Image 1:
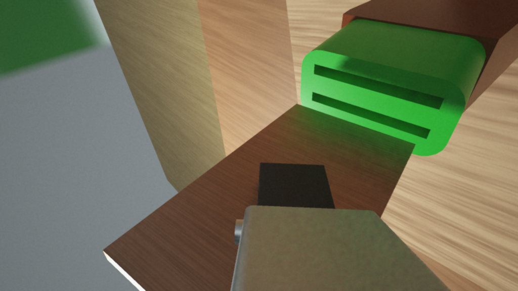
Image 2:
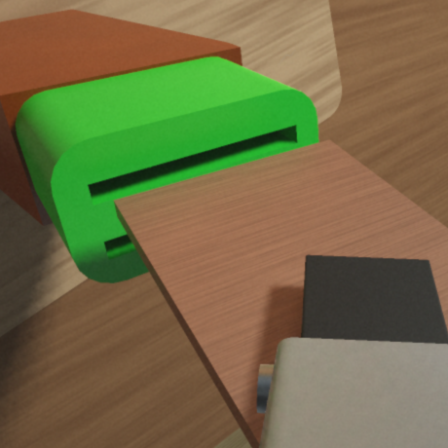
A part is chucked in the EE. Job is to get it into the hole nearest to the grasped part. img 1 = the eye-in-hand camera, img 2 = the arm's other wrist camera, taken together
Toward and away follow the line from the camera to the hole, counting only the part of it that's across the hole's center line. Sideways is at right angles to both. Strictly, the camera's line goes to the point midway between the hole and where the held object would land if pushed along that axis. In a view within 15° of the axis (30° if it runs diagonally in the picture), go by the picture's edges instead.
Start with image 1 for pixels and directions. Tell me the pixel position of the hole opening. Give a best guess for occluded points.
(364, 113)

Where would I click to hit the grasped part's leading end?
(349, 125)

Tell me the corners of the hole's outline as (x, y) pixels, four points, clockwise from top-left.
(312, 91), (430, 129), (426, 139), (311, 100)

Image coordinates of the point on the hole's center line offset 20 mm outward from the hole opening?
(345, 136)

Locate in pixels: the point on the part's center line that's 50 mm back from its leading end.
(291, 191)

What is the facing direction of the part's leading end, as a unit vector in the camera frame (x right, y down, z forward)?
[0.59, -0.47, 0.66]

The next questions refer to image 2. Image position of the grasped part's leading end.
(231, 174)

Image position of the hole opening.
(203, 161)

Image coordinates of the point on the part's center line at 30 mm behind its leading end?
(299, 245)

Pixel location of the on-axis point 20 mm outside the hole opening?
(241, 191)

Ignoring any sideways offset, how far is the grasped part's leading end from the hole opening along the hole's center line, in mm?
12 mm

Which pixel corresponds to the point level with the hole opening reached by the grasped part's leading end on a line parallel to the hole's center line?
(209, 158)

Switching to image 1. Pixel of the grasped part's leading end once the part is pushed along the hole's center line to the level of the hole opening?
(360, 112)

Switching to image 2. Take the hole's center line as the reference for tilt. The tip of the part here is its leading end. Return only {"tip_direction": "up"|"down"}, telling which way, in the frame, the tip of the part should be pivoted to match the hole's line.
{"tip_direction": "down"}

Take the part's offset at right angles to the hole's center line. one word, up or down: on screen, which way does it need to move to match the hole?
down

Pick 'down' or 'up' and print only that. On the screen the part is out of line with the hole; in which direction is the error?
up

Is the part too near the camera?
No

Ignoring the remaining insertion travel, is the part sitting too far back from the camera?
Yes.

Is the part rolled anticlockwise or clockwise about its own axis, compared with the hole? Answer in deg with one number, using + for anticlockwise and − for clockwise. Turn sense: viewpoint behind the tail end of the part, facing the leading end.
-0.6

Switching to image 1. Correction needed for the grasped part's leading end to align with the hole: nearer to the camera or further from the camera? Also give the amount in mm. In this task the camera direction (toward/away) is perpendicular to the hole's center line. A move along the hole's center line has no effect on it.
Nearer, 1 mm

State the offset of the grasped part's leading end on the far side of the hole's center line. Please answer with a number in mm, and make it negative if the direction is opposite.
1
